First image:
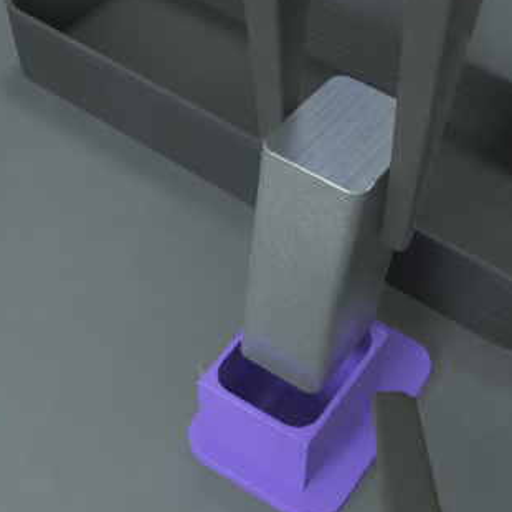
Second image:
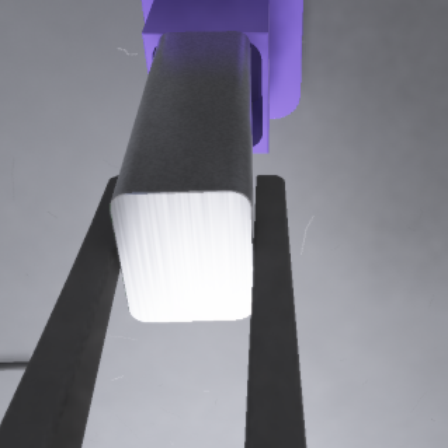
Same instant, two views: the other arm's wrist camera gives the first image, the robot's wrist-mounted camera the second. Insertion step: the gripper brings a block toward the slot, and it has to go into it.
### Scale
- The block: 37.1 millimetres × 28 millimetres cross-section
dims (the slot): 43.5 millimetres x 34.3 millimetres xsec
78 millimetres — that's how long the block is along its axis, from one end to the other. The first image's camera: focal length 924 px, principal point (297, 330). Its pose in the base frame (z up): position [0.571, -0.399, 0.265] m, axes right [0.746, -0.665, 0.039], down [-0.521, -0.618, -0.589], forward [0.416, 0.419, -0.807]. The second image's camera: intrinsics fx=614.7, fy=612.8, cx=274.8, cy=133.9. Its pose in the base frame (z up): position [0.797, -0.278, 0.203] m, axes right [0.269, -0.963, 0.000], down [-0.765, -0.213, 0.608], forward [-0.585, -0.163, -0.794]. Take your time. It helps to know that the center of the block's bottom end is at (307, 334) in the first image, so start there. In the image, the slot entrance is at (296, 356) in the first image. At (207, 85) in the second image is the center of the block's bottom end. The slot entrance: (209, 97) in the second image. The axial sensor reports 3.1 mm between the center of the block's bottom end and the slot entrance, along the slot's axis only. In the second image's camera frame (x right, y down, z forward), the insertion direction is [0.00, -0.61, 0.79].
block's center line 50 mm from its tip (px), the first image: (331, 216)
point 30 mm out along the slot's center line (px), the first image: (300, 294)
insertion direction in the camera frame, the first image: [-0.04, 0.59, 0.81]
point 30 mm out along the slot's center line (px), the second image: (201, 155)
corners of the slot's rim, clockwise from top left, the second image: (149, 38), (261, 38), (263, 149), (164, 149)
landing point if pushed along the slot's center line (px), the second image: (207, 80)
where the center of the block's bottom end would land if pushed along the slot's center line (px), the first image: (307, 340)

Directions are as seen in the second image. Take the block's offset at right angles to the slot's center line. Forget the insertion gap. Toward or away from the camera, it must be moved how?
Away from the camera

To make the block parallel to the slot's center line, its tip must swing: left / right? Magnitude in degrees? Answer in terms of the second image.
right, 1.3 deg

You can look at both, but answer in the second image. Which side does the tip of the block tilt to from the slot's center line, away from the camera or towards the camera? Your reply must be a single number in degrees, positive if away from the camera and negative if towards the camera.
4.9

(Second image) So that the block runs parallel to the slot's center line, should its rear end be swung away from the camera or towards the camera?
away

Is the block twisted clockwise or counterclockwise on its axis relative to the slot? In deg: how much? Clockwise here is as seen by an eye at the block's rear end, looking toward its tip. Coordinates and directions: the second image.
0.0 deg

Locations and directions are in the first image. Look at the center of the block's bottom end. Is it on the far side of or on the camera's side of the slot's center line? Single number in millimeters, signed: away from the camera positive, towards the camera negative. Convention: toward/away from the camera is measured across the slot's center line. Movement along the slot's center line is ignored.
6.0

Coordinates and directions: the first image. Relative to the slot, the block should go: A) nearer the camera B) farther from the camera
A

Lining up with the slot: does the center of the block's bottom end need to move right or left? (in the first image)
left
